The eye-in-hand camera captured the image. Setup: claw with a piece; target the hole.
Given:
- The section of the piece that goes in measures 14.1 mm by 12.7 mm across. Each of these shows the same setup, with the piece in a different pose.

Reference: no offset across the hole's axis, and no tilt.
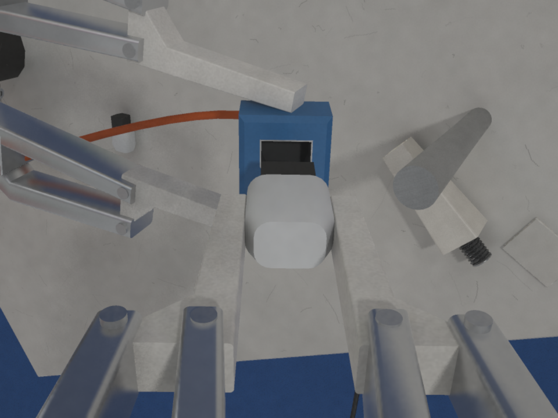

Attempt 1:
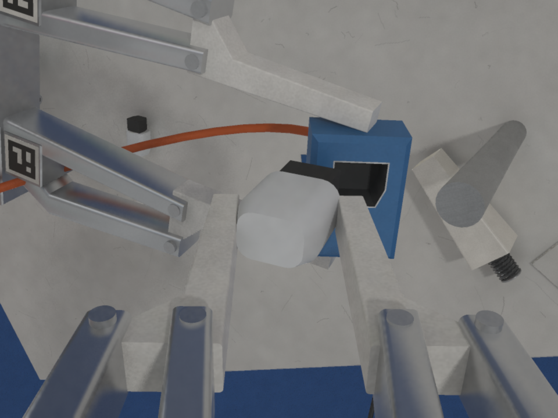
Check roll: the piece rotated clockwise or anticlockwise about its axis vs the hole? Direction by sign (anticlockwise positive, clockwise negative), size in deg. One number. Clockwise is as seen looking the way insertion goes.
-1
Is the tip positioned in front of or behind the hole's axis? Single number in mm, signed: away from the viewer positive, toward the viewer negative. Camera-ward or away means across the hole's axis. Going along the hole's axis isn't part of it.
-4.0
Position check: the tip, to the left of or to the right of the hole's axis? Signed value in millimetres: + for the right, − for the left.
-12.2
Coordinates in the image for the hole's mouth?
[359, 184]

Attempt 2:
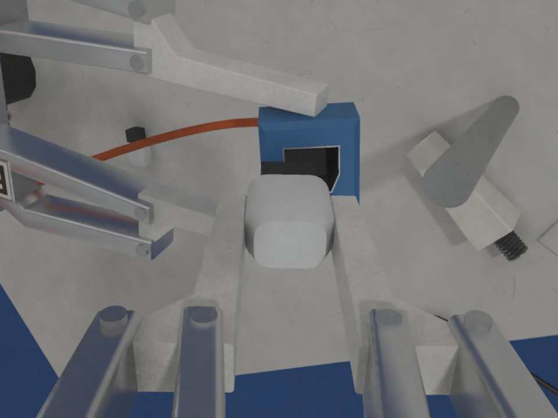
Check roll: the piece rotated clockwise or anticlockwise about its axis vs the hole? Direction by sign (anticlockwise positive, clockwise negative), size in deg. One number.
-4
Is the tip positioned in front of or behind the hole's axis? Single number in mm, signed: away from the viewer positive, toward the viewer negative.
2.4
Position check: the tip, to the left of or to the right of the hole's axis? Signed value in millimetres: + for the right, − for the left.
-7.2
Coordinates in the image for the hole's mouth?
[311, 170]

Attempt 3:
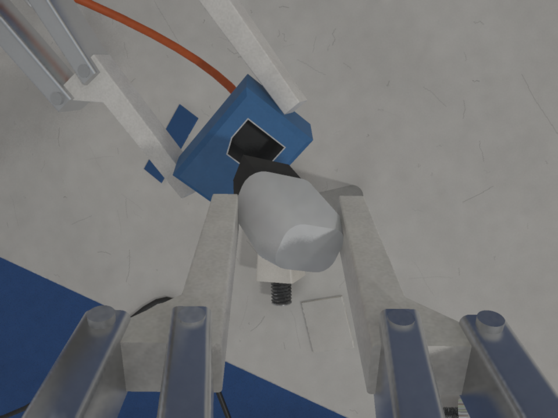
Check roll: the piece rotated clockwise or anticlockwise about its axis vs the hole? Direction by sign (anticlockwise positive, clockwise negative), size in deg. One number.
18
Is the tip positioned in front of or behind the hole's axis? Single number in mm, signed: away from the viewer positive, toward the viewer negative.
-3.3
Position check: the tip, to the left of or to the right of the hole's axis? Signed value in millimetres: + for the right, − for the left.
1.7
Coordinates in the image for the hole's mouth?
[253, 148]

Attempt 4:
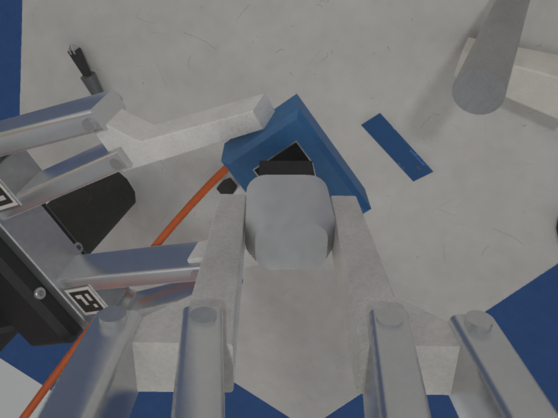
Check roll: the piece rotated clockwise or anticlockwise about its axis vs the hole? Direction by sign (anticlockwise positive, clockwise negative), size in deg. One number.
-37
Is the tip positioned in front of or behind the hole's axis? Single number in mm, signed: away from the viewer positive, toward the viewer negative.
-1.5
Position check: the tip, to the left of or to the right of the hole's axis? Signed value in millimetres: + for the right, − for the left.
-1.0
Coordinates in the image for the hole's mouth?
[288, 173]

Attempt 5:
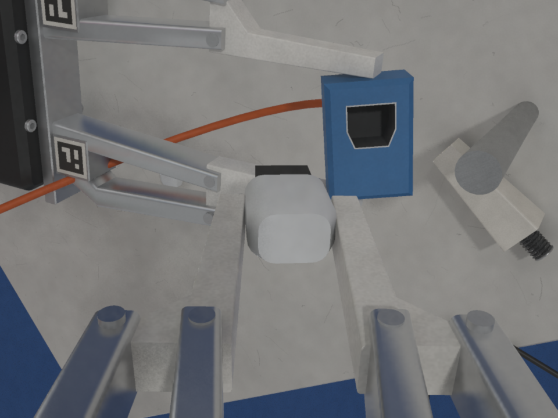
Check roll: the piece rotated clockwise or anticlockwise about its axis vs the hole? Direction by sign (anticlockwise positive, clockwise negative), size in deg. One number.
-5
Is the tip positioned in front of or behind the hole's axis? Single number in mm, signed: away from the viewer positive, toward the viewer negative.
2.1
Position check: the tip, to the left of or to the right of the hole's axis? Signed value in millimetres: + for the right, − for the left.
-29.8
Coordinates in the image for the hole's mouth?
[371, 126]

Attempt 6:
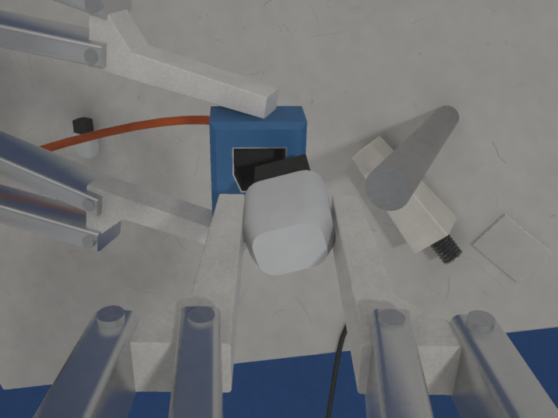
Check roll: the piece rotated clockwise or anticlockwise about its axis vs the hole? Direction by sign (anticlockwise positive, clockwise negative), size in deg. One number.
17
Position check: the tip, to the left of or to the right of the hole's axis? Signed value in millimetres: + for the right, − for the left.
6.9
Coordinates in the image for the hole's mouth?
[259, 170]

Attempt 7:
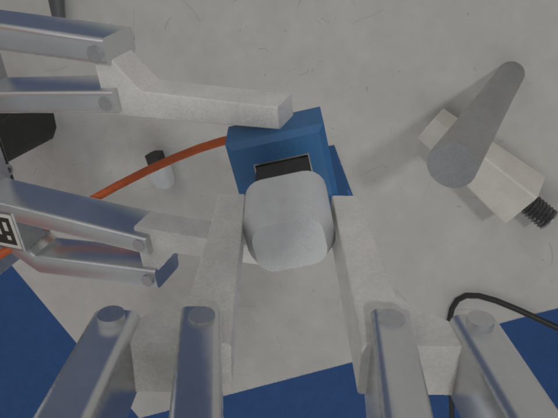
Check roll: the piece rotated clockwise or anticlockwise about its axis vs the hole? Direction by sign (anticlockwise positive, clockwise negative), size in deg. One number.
0
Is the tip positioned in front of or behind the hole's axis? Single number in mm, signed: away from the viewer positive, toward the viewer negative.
-0.1
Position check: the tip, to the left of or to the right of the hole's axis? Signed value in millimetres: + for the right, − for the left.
0.1
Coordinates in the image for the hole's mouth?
[286, 181]
